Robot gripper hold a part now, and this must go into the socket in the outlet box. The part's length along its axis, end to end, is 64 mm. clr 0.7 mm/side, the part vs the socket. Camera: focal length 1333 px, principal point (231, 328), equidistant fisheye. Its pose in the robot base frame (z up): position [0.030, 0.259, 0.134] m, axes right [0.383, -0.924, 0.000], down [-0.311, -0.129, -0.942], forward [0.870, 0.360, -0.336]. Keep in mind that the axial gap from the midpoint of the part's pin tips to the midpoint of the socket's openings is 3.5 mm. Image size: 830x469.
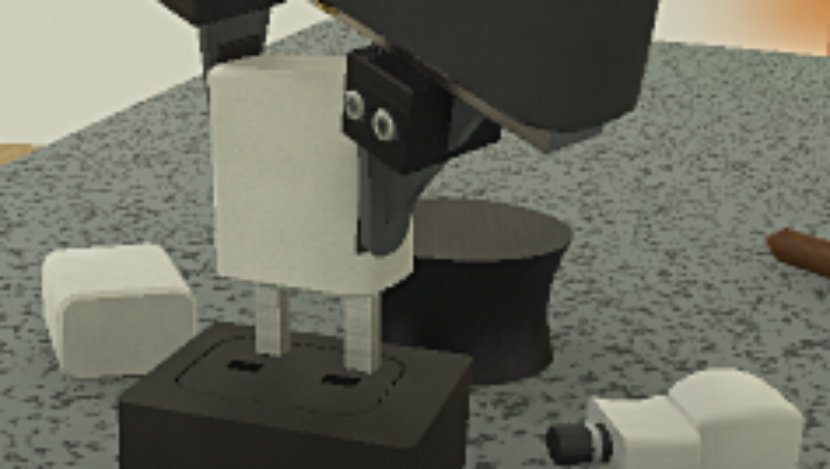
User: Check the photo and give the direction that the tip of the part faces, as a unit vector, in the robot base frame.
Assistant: [0.00, -0.04, -1.00]

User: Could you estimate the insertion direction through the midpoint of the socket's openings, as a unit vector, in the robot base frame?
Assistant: [0.00, 0.00, -1.00]

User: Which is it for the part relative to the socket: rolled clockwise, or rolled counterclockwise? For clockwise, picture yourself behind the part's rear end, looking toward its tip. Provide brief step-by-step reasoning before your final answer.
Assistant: Across its tip, its midline runs from (260, 351) to (376, 372)
Matched to the socket, that would run from (255, 355) to (380, 367)
So it's rolled about 11° clockwise
So: Clockwise

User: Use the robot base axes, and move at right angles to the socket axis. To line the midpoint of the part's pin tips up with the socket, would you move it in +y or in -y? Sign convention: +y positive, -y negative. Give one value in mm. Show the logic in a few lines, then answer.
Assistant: Move right ≈ -5.3 mm, along [0.33, -0.94, 0.00]
Move away from the camera ≈ 1.8 mm, along [0.94, 0.33, 0.00]
y: -5.3 × -0.94 + 1.8 × 0.33 = 5.6 mm
So: +5.6

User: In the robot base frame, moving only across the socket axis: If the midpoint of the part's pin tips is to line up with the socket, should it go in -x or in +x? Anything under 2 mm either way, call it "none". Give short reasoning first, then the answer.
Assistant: Move right ≈ -5.3 mm, along [0.33, -0.94, 0.00]
Move away from the camera ≈ 1.8 mm, along [0.94, 0.33, 0.00]
x: -5.3 × 0.33 + 1.8 × 0.94 = -0.1 mm
So: none

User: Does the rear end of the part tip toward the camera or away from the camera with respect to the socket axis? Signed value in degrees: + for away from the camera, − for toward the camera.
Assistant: +1

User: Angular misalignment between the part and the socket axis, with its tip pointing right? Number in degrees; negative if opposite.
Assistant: +2

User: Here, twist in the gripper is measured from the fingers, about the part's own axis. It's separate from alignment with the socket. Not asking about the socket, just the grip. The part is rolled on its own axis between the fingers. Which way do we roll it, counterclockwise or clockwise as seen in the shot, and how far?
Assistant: Clockwise, 21°
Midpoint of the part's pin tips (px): (317, 361)
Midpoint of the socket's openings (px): (292, 373)
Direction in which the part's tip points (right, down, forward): [0.04, 0.95, 0.32]
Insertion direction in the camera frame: [0.00, 0.94, 0.34]
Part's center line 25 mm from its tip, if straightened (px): (319, 248)
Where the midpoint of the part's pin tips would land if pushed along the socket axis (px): (316, 376)
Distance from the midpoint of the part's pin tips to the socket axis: 5.6 mm
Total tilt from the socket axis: 2°
